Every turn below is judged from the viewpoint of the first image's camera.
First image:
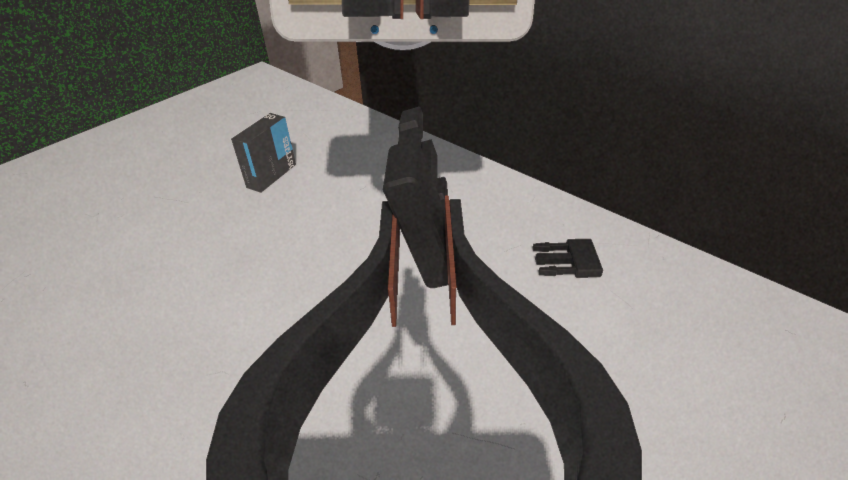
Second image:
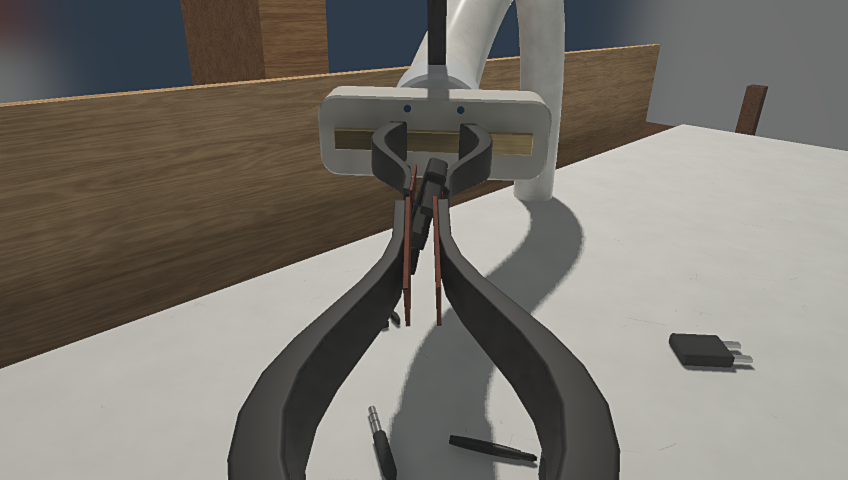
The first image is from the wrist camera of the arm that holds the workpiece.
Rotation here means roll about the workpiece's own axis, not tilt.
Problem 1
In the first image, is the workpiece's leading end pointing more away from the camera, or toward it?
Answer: Away
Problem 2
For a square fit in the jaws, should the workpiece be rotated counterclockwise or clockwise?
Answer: Clockwise
